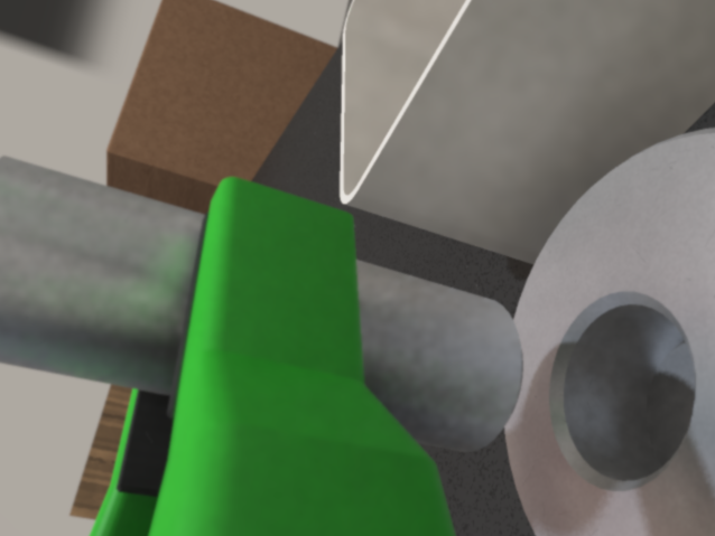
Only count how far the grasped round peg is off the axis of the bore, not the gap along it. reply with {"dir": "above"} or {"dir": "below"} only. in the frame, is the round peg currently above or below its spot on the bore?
{"dir": "below"}
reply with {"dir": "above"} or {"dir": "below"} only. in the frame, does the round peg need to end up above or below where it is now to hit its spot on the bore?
{"dir": "above"}
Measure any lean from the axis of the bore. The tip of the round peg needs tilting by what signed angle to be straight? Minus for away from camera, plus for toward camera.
+5°
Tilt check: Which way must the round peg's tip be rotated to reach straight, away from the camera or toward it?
The tip must be rotated 5° toward the camera.
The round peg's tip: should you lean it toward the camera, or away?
toward
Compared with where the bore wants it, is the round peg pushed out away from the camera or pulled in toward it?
Pushed out
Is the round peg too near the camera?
No
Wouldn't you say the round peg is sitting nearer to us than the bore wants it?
No
